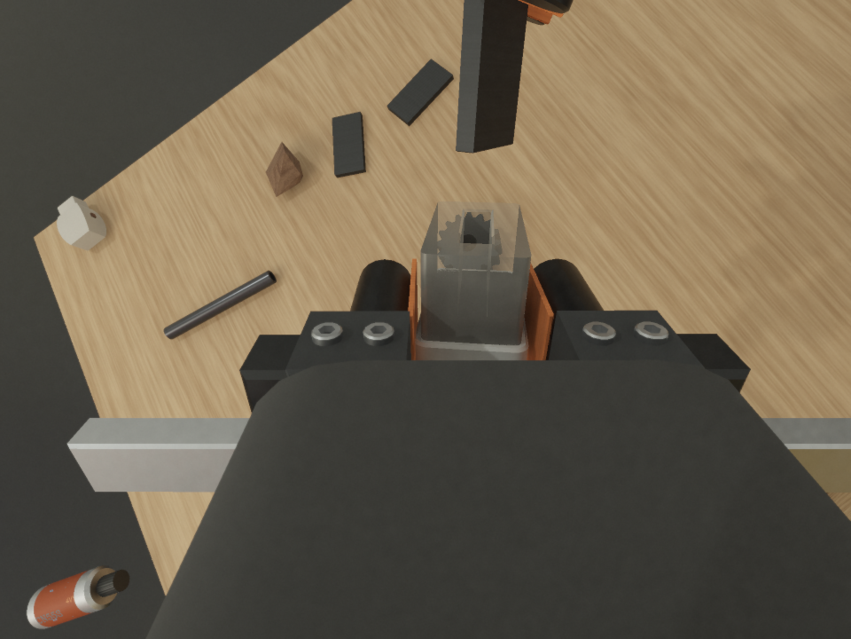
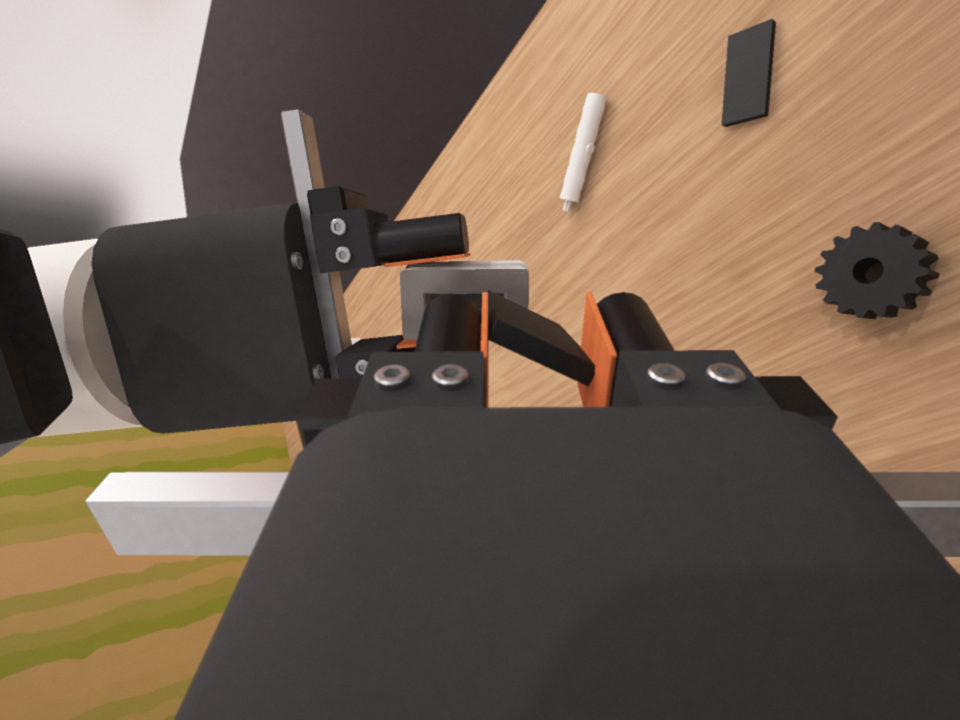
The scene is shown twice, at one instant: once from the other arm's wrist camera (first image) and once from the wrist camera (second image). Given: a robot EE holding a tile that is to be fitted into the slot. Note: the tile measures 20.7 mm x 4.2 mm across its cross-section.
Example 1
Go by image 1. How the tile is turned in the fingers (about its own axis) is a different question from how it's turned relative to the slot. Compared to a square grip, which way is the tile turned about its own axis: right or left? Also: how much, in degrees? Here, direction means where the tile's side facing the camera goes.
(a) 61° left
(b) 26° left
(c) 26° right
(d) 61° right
b
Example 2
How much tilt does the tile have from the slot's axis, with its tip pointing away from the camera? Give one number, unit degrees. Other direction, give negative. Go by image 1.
-2
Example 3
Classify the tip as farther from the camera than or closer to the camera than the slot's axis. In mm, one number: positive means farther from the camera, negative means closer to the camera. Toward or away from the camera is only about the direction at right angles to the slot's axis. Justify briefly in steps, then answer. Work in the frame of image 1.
Tip at (486, 147), slot at (477, 224)
Gap along the axis ≈ 13.2 mm
Pushed straight in, it lands at (482, 205)
Its miss has a component of 19.0 px farther from the camera
Scale that way ≈ 1.26 px/mm
Offset = 19.0 / 1.26 = 15.1 mm
=> 15.1
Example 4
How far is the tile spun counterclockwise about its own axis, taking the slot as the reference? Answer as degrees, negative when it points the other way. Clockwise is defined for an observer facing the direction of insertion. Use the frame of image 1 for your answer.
-26
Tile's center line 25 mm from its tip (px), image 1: (497, 16)
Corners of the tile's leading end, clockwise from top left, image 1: (455, 151), (497, 142), (513, 144), (473, 153)
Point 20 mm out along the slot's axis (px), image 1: (482, 122)
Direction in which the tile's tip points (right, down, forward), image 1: [-0.03, 0.89, 0.46]
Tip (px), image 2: (520, 314)
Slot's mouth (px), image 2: (464, 304)
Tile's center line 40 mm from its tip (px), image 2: (541, 349)
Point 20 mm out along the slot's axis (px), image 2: (461, 314)
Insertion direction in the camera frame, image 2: [0.01, -0.22, 0.98]
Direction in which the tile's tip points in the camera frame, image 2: [-0.02, -0.25, 0.97]
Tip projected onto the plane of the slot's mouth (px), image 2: (517, 308)
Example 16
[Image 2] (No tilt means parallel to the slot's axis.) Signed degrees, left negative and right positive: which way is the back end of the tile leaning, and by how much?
+2°
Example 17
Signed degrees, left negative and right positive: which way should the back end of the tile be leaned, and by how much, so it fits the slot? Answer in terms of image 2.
-2°
